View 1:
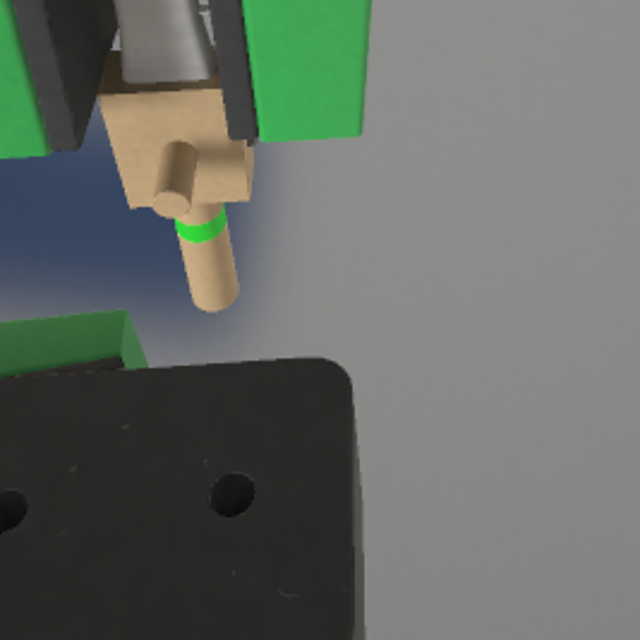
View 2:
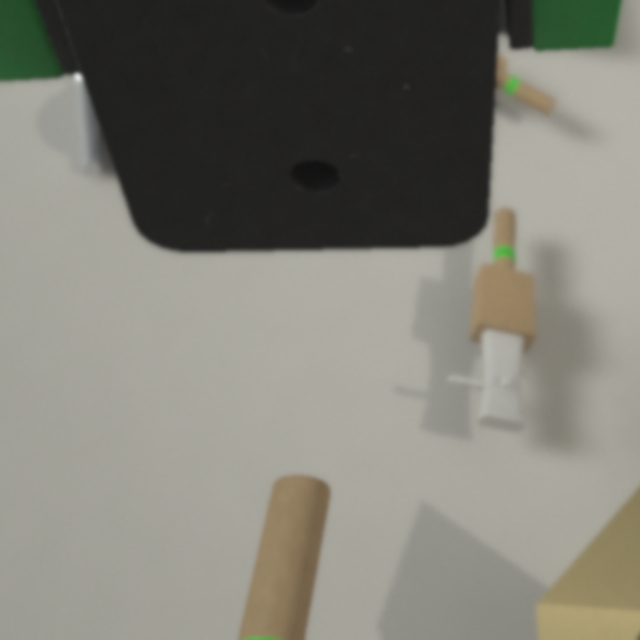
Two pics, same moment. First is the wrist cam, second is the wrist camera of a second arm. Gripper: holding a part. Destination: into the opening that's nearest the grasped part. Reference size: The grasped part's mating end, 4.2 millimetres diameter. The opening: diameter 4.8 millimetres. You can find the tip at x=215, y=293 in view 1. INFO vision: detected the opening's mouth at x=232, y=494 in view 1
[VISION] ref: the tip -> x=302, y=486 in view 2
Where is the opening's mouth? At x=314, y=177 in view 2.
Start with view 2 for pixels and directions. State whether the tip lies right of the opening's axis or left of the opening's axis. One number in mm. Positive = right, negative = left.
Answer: 2.5

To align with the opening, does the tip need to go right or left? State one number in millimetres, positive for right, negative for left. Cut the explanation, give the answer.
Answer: -2.5

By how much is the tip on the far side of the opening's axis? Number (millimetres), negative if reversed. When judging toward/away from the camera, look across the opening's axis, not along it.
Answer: 1.0

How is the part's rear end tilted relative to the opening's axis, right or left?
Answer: left

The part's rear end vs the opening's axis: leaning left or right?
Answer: left
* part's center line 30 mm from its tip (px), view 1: x=164, y=39
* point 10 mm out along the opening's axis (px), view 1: x=220, y=431
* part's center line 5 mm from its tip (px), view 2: x=286, y=566
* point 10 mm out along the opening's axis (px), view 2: x=299, y=271
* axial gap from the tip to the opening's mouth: 26.6 mm
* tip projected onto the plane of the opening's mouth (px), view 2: x=339, y=186
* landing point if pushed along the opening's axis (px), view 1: x=247, y=472
